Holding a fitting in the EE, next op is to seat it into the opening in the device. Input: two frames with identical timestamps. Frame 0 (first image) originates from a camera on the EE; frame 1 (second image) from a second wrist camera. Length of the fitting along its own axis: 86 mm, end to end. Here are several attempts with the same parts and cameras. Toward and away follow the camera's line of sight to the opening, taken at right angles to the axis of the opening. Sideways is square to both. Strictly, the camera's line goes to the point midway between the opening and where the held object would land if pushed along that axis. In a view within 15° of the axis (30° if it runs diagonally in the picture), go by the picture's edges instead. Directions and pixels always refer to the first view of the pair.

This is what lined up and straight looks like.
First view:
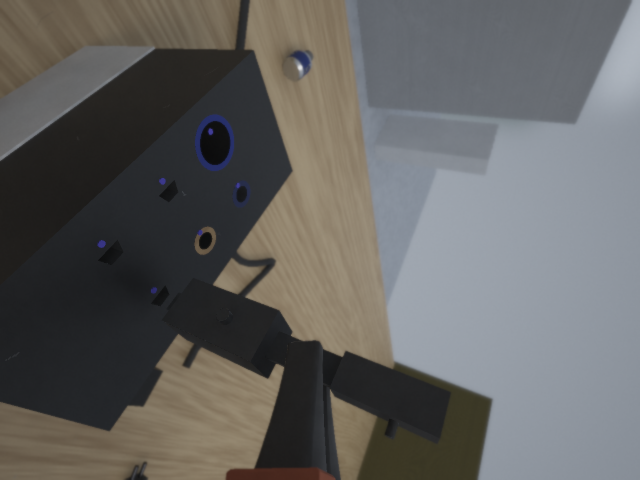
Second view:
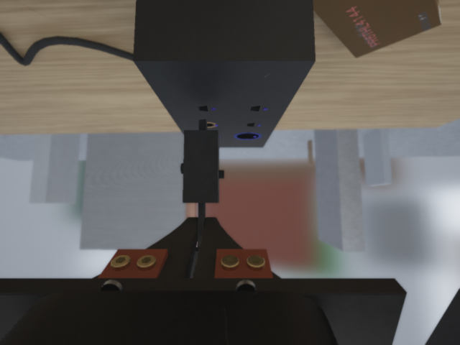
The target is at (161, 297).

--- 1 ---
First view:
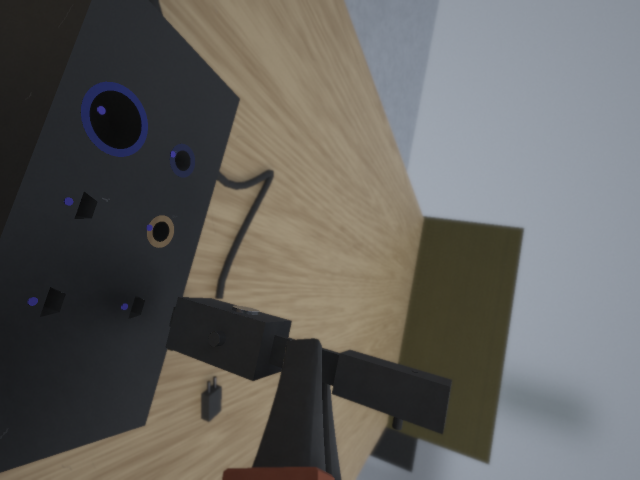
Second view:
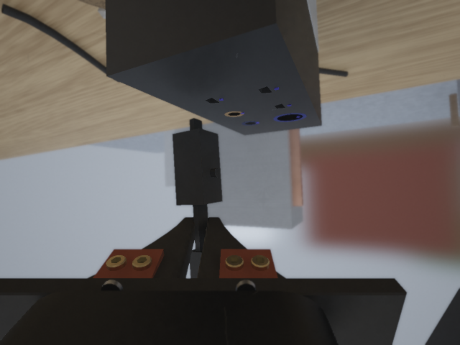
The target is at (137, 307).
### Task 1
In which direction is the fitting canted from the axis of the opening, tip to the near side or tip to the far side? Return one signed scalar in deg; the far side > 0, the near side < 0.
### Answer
+2
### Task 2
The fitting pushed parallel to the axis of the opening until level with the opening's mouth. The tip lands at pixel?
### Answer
(158, 311)
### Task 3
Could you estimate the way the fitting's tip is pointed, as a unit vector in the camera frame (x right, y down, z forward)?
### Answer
[-0.90, -0.14, 0.42]

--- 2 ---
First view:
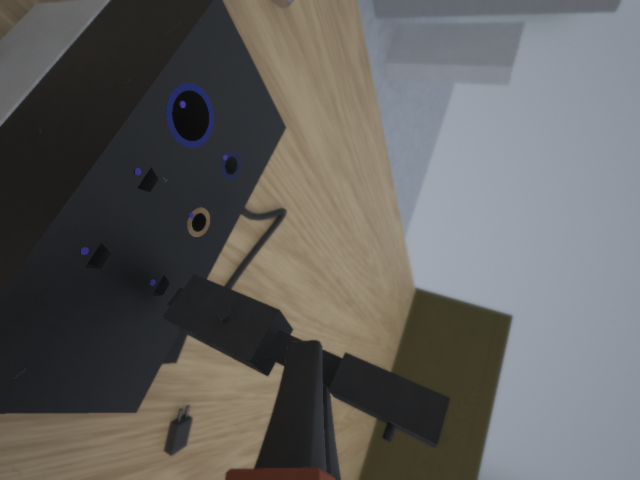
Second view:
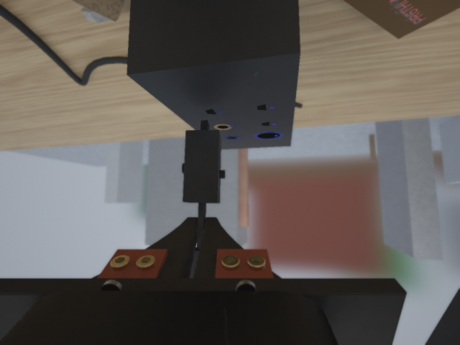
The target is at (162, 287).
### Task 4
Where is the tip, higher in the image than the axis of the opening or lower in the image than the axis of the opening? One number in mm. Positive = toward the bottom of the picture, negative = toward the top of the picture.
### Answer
+1.6
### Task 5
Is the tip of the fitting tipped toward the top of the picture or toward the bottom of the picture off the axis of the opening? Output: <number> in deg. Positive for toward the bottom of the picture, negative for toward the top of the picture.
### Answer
-2
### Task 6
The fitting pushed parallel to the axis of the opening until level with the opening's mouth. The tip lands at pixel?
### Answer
(164, 293)
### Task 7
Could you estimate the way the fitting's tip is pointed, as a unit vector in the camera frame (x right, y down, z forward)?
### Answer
[-0.88, -0.26, 0.40]

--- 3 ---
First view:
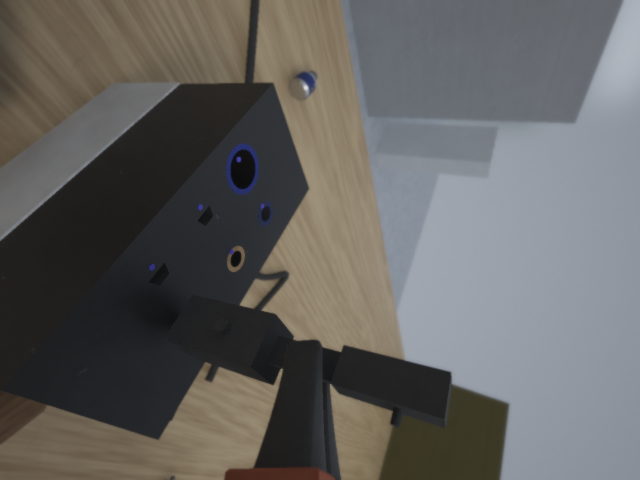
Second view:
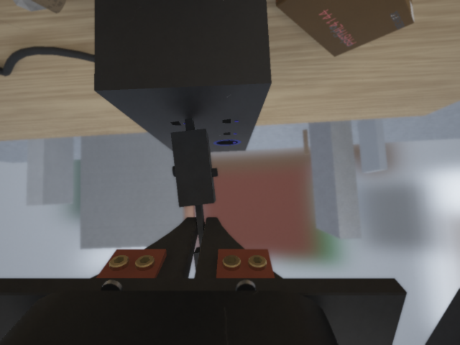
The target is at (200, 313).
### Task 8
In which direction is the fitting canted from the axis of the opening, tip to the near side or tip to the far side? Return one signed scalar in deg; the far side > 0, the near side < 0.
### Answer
+3
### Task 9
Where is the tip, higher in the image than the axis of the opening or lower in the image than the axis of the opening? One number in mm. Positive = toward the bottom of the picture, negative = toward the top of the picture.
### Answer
+5.4
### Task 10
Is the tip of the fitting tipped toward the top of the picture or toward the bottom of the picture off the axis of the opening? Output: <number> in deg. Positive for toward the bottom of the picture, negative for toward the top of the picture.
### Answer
+4
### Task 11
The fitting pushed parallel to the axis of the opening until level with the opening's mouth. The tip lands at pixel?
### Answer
(176, 321)
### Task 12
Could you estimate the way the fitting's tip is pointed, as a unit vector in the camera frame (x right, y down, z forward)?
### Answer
[-0.89, -0.10, 0.45]

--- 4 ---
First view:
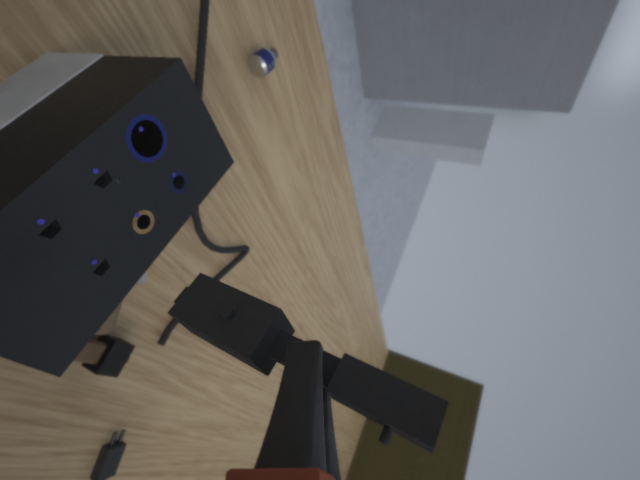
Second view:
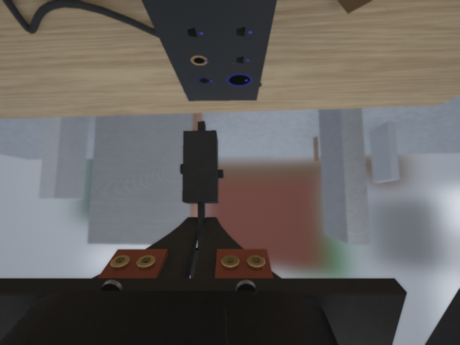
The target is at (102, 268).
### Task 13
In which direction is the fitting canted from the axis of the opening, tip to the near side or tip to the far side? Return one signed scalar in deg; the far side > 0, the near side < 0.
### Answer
+2
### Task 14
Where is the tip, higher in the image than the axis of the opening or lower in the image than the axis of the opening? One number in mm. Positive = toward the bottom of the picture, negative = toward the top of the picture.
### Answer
-1.8
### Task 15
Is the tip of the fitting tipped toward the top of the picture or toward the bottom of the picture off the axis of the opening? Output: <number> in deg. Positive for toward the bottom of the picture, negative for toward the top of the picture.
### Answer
-3
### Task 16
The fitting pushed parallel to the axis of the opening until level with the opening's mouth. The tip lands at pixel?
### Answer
(93, 259)
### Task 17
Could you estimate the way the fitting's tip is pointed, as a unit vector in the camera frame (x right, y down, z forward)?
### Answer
[-0.85, -0.27, 0.45]

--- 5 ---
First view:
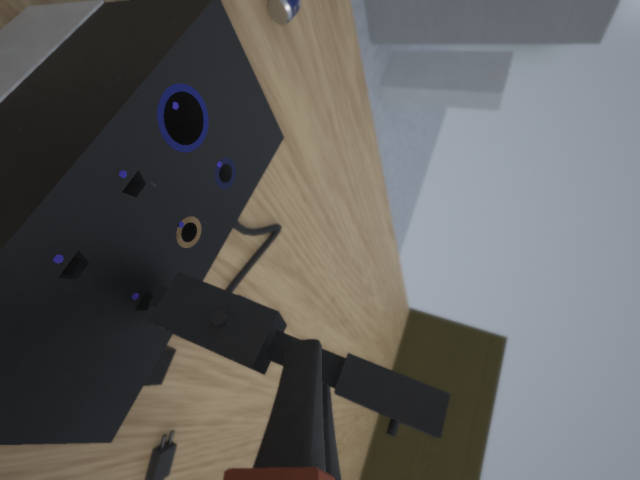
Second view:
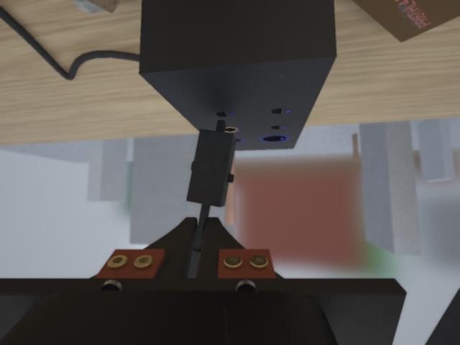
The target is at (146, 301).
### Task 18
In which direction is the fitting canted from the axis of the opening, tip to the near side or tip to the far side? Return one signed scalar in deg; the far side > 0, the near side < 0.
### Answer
-11
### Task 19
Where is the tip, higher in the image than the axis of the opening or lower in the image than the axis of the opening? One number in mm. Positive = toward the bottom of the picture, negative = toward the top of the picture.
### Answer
-2.7
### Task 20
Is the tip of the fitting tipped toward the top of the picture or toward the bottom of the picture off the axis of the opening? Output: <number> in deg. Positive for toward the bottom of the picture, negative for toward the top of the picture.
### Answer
0
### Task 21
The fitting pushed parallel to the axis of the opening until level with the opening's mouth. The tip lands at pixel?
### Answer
(151, 293)
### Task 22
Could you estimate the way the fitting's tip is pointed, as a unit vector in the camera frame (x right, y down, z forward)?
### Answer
[-0.92, -0.30, 0.23]
